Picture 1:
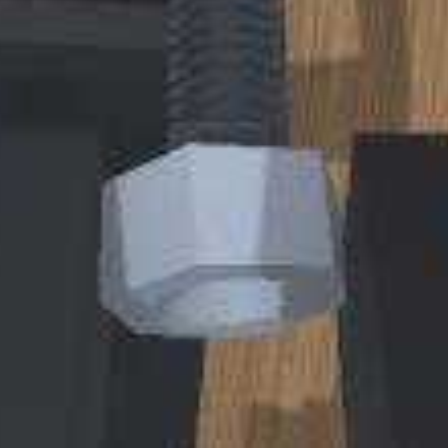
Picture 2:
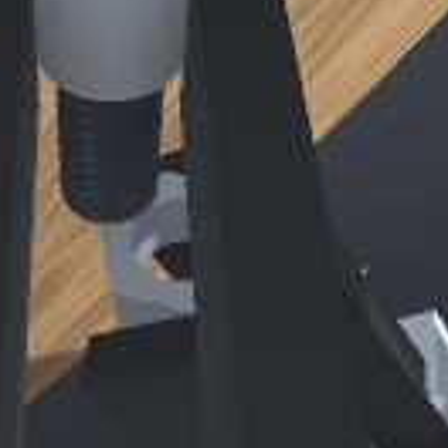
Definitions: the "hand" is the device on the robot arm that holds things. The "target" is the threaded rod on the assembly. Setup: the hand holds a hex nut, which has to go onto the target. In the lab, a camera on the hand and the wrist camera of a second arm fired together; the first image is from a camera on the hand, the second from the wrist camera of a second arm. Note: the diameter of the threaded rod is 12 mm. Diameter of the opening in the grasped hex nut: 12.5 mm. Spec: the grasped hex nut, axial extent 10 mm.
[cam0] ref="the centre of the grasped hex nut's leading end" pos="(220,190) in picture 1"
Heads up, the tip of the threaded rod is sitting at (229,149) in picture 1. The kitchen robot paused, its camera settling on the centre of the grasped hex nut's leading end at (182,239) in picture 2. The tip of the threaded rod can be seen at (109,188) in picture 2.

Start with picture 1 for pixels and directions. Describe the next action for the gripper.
Swing the hex nut's back end 5° to the left and 4° away from the viewer, pivoting on its leading end. Move the hex nut 0.8 mm to the right and 9.3 mm away from the viewer. Then slide it straight on.
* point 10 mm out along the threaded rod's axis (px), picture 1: (229,250)
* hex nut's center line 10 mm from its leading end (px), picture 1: (229,300)
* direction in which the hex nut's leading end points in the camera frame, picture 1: [-0.06, -0.89, 0.46]
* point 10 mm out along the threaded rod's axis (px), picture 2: (108,238)
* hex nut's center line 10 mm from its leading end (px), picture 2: (184,279)
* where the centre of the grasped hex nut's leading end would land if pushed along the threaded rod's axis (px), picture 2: (186,202)
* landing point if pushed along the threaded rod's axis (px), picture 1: (219,113)
